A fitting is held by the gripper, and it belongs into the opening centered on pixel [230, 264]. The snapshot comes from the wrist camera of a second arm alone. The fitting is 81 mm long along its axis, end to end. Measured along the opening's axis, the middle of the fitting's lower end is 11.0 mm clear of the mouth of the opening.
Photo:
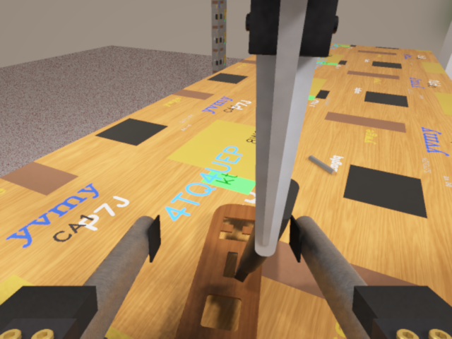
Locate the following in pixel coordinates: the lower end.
(243, 266)

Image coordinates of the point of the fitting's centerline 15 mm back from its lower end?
(249, 256)

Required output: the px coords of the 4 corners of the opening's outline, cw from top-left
(228, 251), (238, 252), (233, 278), (222, 276)

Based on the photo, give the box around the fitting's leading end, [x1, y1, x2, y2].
[233, 251, 252, 282]

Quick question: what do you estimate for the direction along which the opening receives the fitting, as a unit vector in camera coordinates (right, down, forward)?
[-0.01, 0.86, 0.52]

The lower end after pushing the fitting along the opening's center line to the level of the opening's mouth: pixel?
(242, 276)

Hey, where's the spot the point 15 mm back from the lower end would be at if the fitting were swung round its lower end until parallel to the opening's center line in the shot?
(244, 251)

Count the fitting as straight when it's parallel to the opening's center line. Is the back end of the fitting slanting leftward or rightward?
It slants rightward.

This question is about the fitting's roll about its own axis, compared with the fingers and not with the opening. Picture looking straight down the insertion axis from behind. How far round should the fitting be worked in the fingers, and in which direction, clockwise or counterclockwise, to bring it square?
9.2° counterclockwise

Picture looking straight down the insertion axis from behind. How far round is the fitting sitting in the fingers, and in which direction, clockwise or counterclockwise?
9.2° clockwise

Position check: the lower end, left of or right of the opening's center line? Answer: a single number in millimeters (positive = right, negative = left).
9.3

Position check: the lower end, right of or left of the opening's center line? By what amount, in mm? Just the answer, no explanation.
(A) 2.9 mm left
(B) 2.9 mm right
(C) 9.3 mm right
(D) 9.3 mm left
C

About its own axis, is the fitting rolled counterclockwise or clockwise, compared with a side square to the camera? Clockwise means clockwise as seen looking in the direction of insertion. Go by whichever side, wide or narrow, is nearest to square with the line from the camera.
Counterclockwise

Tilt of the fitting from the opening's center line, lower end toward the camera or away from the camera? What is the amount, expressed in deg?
14.4° away

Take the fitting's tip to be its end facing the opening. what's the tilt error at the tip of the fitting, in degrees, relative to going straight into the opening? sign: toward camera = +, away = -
-14.4°

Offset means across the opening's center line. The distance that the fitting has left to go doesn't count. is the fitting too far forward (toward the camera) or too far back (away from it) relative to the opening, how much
too far forward, 11.0 mm

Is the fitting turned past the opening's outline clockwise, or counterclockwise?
clockwise

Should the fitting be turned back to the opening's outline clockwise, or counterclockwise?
counterclockwise
